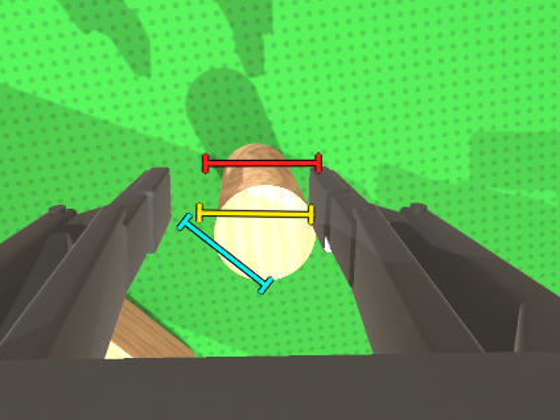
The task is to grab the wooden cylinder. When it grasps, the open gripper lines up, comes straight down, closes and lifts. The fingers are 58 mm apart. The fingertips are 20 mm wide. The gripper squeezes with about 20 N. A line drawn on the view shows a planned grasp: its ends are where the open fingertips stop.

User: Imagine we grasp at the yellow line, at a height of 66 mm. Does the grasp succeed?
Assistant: Yes
